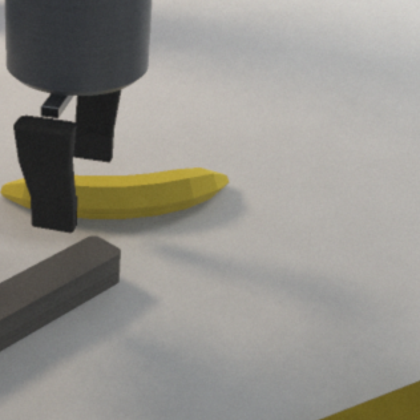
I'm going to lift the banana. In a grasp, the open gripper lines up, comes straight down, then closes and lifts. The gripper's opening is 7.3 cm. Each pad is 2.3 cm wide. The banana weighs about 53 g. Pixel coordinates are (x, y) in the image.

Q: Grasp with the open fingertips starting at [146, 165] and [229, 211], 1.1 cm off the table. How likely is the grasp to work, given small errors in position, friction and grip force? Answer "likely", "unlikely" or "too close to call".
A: too close to call
